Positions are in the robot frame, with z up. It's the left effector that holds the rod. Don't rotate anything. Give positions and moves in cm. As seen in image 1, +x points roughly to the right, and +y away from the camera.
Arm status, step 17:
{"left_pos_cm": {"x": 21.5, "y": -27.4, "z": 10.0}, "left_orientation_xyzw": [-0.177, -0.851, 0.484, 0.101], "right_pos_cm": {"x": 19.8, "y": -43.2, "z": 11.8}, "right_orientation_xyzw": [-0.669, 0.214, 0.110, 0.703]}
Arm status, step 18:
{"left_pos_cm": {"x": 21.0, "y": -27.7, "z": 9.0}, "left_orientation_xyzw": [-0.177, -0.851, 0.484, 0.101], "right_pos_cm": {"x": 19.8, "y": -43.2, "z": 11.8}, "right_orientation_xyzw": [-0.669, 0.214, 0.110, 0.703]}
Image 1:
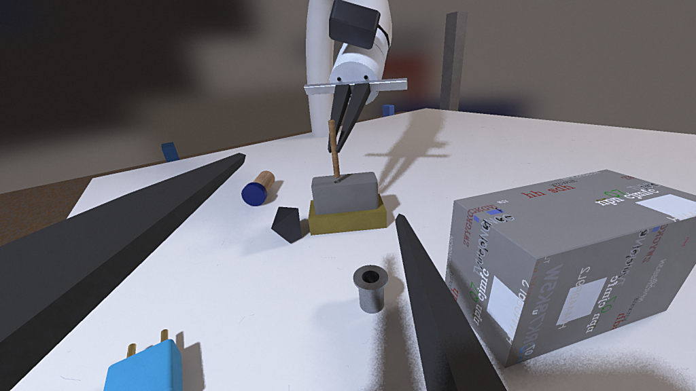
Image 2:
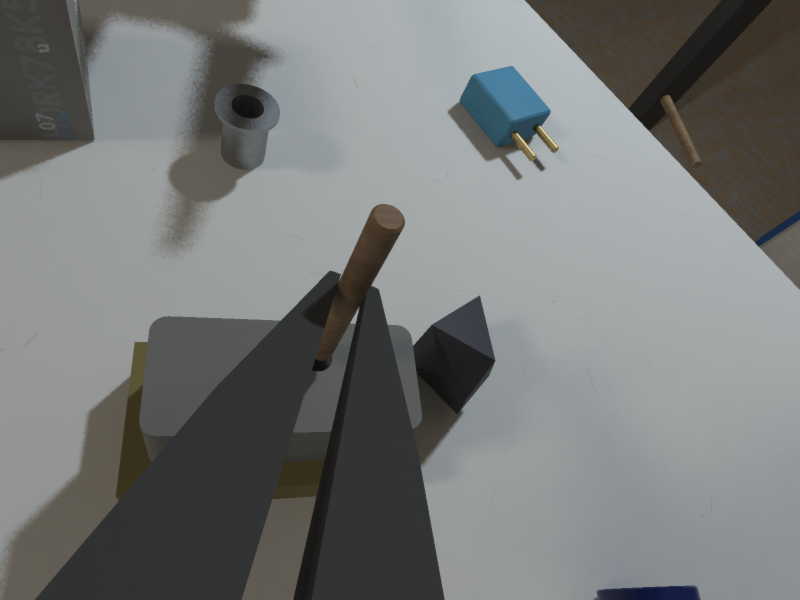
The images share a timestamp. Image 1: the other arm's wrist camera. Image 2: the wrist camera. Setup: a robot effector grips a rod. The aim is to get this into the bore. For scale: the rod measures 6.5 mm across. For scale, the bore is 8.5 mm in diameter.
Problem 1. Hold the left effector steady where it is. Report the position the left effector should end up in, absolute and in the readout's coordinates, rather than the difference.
{"x": 21.0, "y": -27.7, "z": 9.0}
